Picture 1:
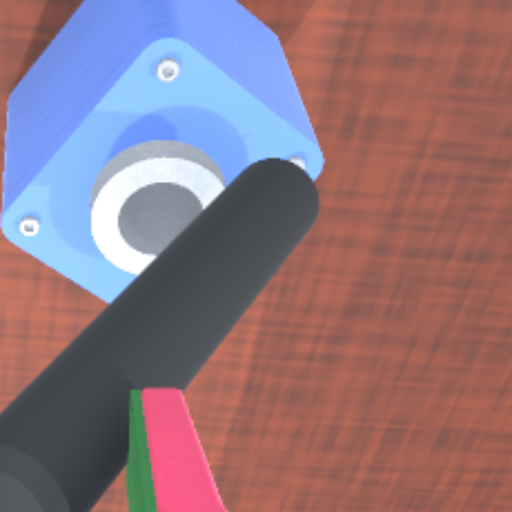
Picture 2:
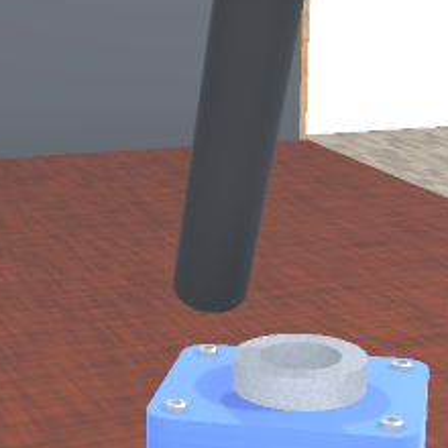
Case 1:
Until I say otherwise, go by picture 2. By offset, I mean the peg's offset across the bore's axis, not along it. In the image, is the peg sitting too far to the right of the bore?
No

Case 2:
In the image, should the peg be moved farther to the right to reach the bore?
Yes

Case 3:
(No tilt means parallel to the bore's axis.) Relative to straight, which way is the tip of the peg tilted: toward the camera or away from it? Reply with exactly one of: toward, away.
away

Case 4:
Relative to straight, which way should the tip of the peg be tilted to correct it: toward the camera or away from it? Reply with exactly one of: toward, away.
toward

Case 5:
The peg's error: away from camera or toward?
Away from the camera.

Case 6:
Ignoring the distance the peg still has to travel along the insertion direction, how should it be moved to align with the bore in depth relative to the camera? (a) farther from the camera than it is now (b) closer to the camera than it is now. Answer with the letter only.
b

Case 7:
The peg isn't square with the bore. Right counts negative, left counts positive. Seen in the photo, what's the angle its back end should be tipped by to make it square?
7°

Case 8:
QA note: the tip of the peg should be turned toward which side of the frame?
Right

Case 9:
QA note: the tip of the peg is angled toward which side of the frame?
Left
